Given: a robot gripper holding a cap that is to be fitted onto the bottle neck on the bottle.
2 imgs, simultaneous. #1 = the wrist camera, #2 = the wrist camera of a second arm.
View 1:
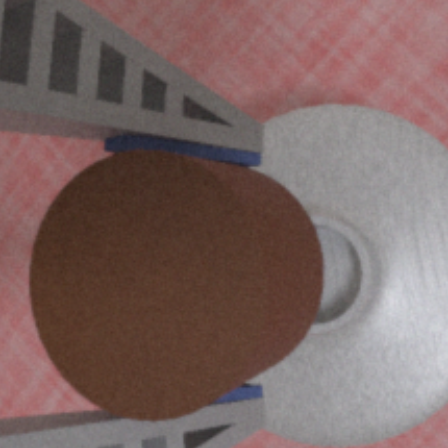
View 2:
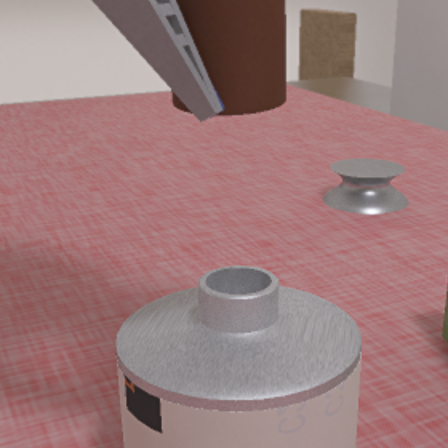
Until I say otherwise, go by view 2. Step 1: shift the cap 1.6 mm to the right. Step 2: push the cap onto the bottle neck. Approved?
Not yet. Tilt the cap's tail end 3° further from the camera, pivoting on its leading end. Then make that move, and slide it straight on.
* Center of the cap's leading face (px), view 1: (224, 272)
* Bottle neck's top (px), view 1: (314, 274)
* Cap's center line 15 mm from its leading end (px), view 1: (184, 279)
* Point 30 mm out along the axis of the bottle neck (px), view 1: (268, 271)
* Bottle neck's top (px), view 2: (238, 280)
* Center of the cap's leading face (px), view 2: (229, 101)
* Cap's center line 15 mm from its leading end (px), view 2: (226, 35)
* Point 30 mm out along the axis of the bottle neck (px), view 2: (237, 167)
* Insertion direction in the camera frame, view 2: [0.00, 0.92, 0.39]
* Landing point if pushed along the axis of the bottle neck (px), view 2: (232, 280)
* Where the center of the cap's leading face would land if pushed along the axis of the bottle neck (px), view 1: (304, 276)
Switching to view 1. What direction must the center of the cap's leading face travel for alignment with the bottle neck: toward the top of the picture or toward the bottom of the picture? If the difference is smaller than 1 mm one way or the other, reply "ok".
ok
